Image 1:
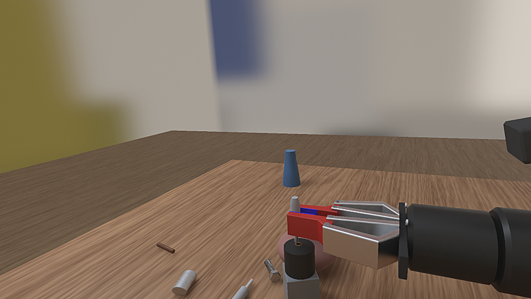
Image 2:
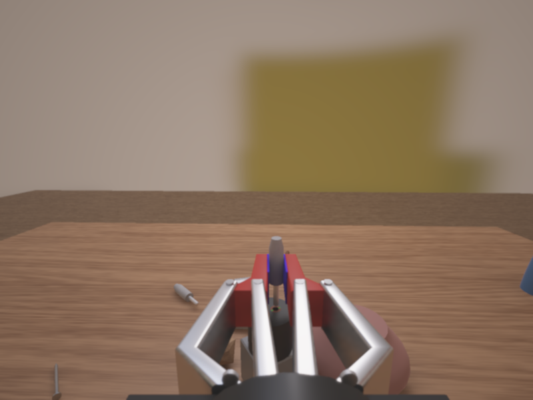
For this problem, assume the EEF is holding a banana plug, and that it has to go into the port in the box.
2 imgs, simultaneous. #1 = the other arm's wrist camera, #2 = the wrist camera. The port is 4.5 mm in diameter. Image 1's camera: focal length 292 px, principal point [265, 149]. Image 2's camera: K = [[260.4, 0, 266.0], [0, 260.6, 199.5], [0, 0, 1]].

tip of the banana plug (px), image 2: [275, 305]
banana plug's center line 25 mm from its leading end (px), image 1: [295, 220]
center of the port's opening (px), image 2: [275, 308]
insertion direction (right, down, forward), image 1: [0.06, 0.97, 0.23]
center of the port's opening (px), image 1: [298, 243]
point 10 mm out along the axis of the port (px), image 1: [298, 235]

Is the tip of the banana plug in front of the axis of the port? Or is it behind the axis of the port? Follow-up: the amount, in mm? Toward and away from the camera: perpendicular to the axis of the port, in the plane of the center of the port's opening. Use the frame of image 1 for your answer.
behind, 0.9 mm
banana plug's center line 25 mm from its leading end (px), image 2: [276, 272]
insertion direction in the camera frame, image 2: [0.00, 0.97, 0.22]
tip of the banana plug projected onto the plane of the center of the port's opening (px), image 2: [275, 307]
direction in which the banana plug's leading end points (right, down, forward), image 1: [0.06, 0.97, 0.23]
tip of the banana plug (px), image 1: [296, 242]
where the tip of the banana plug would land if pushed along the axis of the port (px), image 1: [296, 243]
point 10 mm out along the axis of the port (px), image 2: [275, 296]

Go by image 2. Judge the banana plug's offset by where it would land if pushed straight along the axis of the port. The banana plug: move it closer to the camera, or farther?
Closer

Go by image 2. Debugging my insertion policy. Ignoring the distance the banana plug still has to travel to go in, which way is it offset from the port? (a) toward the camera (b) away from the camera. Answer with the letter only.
b
